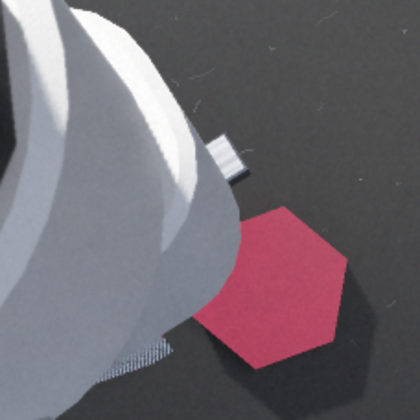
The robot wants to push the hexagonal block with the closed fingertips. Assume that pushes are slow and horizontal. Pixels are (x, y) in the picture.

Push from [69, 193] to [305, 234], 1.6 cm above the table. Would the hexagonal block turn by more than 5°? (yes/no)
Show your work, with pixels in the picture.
In the picture, it goes mostly right.
The center of mass is at [269, 286].
The push's line passes above the center of mass.
Pushing right, above the center of mass, turns it clockwise.
Answer: yes
